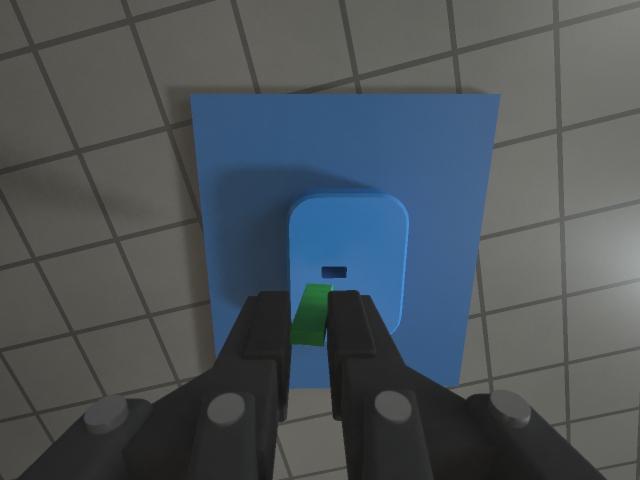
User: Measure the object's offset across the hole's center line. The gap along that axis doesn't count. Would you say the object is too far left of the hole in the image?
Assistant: Yes
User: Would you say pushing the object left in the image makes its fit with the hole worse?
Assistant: Yes
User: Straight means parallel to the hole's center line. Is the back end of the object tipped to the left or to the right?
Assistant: left
